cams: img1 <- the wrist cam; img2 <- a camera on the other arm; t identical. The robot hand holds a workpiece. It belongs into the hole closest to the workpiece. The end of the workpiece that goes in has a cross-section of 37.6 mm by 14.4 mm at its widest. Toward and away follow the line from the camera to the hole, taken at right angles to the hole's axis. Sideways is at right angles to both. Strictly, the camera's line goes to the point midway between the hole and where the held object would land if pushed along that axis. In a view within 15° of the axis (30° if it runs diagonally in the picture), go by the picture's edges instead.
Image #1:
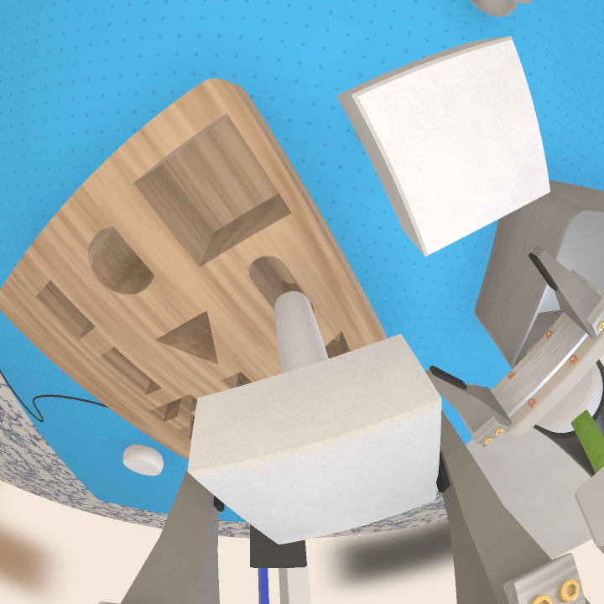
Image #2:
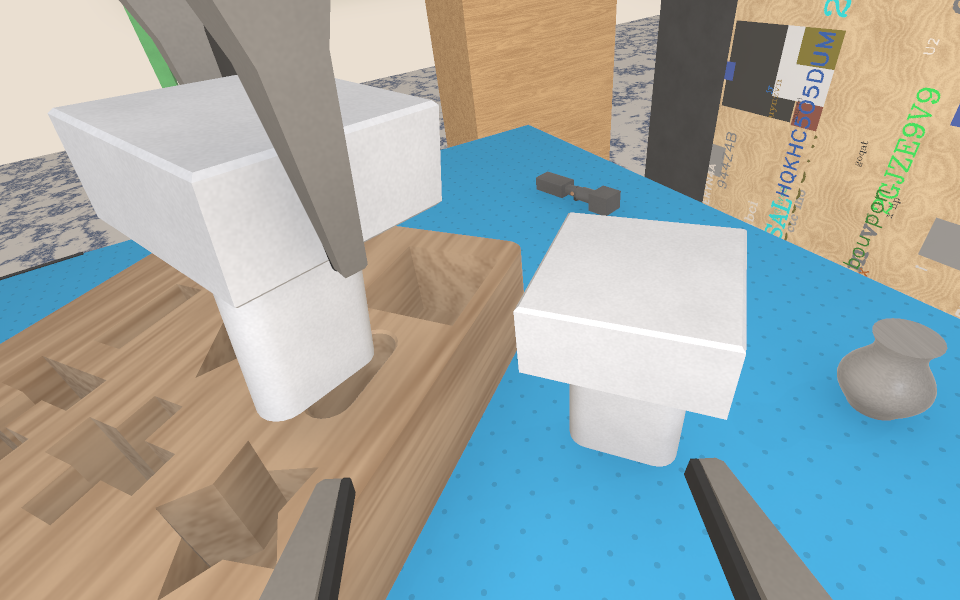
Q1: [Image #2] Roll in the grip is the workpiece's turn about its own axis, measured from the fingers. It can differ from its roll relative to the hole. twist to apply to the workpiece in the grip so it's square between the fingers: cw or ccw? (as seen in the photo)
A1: cw
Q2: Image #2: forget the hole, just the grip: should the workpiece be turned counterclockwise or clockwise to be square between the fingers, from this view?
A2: clockwise
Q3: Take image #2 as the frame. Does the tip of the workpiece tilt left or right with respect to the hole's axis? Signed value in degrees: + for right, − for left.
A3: -7
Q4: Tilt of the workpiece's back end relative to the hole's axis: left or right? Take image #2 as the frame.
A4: Right
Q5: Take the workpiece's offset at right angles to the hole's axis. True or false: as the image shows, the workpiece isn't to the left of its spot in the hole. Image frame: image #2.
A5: False
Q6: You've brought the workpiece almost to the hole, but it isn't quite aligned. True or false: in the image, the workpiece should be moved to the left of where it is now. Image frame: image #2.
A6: False
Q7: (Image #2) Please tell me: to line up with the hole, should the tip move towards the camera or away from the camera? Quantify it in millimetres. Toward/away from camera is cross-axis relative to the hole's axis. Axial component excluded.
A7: 9.0 mm away
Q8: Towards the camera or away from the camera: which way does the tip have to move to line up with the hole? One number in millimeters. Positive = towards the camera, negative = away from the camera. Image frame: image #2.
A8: -9.0
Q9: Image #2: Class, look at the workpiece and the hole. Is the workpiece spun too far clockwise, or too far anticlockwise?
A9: clockwise
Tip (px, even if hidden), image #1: [300, 328]
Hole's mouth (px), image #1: [281, 293]
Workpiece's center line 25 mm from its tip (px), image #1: [309, 366]
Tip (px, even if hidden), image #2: [319, 379]
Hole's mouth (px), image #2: [352, 369]
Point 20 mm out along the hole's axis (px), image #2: [335, 322]
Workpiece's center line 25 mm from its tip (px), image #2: [303, 311]
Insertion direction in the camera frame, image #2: [0.11, 0.80, 0.59]
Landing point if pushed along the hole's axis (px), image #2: [329, 401]
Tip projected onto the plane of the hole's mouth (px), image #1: [299, 313]
